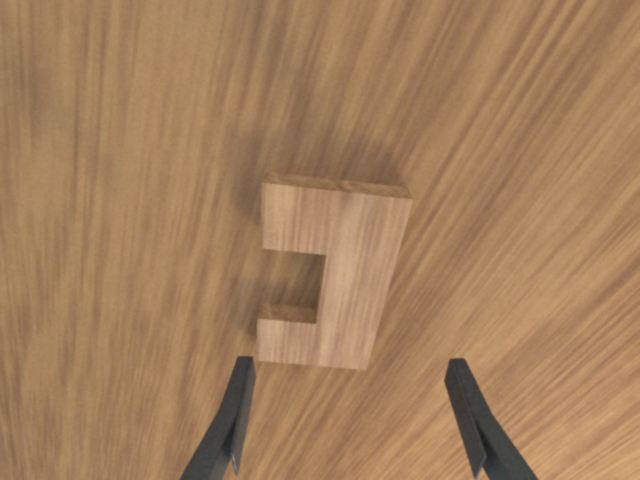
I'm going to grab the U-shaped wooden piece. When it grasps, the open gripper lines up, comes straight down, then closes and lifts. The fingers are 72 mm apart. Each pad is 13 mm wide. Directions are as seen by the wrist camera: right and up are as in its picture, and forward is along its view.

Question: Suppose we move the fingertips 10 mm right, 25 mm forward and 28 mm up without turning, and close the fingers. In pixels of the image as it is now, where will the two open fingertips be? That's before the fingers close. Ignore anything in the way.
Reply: (286, 285) and (450, 286)

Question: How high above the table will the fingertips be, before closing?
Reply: 6 mm

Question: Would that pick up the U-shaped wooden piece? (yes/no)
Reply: yes

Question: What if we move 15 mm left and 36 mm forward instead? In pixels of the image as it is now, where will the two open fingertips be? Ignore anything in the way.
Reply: (235, 341) and (388, 343)
